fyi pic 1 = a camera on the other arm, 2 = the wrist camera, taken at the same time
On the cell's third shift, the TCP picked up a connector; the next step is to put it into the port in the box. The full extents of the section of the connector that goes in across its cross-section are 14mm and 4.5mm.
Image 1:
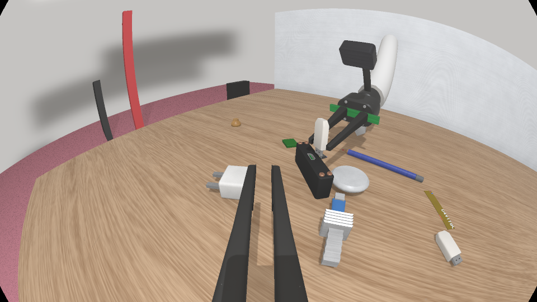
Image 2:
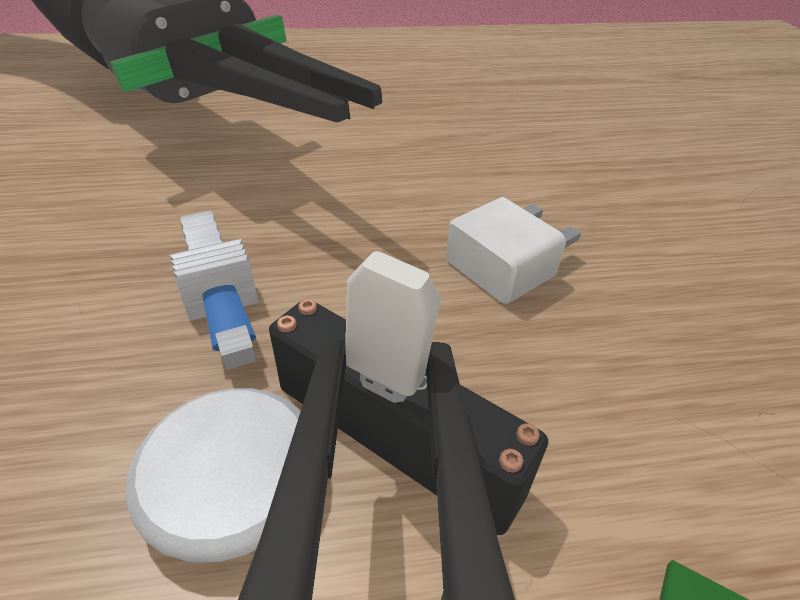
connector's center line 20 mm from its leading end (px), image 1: (320, 139)
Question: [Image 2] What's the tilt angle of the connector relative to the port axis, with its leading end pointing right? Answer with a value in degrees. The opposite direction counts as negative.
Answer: -4
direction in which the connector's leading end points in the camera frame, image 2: [-0.09, 0.69, 0.72]
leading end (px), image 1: (319, 154)
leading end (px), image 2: (382, 389)
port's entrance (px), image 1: (311, 156)
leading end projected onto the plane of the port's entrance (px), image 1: (318, 156)
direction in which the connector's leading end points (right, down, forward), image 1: [0.01, 0.91, 0.40]
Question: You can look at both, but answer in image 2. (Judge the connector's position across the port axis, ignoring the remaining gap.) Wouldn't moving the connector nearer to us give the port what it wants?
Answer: No
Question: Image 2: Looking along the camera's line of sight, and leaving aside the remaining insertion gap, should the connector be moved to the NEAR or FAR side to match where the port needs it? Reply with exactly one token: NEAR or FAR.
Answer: FAR
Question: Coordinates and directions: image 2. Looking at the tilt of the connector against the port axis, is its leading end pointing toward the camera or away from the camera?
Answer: away
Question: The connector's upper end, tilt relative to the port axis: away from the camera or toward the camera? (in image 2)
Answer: toward
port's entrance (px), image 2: (403, 373)
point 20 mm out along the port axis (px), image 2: (406, 326)
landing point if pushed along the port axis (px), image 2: (382, 395)
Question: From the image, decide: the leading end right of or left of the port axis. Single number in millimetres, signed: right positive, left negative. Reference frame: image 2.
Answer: -6
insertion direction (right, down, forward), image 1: [-0.01, 0.88, 0.47]
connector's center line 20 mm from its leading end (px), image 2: (387, 343)
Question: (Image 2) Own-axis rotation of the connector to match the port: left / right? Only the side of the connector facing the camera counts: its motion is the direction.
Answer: left
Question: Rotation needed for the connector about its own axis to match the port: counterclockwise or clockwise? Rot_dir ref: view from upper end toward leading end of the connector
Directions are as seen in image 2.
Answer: clockwise
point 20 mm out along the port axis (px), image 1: (313, 142)
